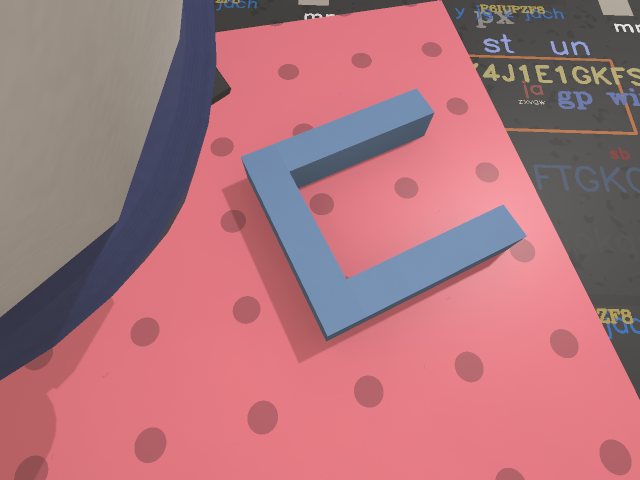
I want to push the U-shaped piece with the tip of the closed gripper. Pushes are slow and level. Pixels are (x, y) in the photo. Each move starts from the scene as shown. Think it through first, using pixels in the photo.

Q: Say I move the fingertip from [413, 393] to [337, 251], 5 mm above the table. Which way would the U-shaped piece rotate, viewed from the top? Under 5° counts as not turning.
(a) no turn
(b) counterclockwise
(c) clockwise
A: Center of mass: [358, 211]
Looking along the push, its line passes 18 mm left of the center of mass.
Pushing on the left turns it clockwise.
Answer: c

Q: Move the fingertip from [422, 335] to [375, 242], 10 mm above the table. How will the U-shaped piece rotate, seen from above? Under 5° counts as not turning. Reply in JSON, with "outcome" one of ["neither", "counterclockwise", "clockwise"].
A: Center of mass: [358, 211]
The line of the push goes through the center of mass.
That leaves almost no lever to turn it.
Answer: {"outcome": "neither"}
